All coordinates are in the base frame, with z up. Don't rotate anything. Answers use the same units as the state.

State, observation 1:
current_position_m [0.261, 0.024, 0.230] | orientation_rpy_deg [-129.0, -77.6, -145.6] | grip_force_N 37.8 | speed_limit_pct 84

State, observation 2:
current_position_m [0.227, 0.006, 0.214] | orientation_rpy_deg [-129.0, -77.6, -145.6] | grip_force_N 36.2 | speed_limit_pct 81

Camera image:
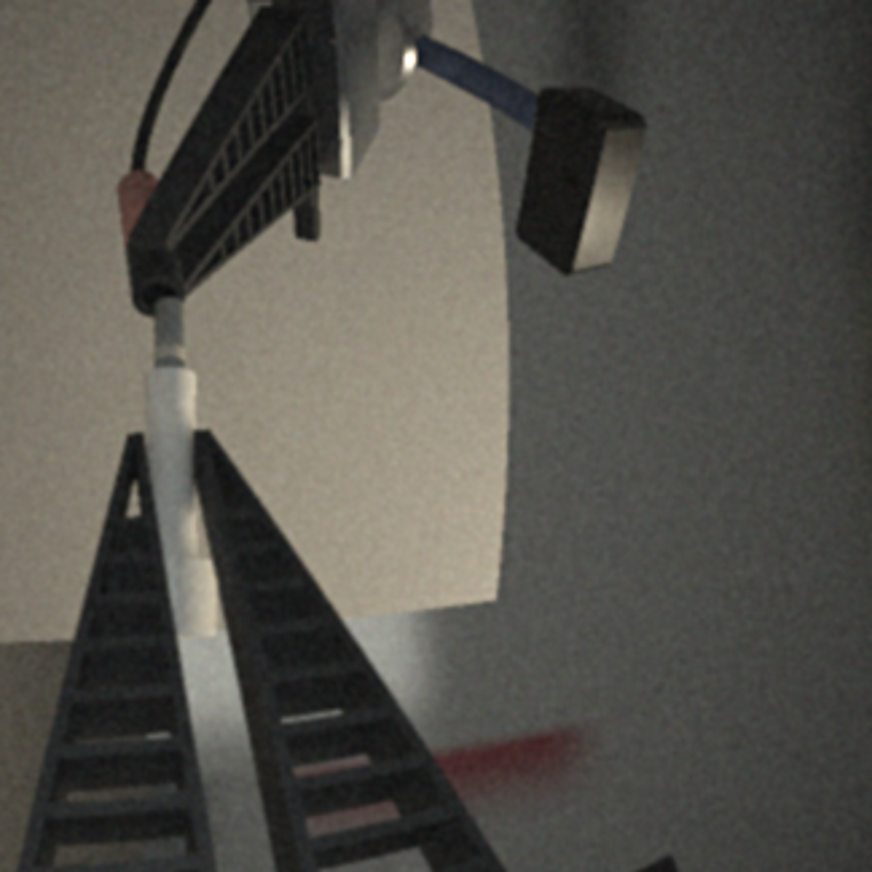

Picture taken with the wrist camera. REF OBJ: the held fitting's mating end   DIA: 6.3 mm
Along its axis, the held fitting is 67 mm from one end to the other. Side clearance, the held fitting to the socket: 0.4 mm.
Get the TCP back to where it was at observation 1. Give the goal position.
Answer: [0.261, 0.024, 0.230]
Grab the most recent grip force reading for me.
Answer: 36.2 N
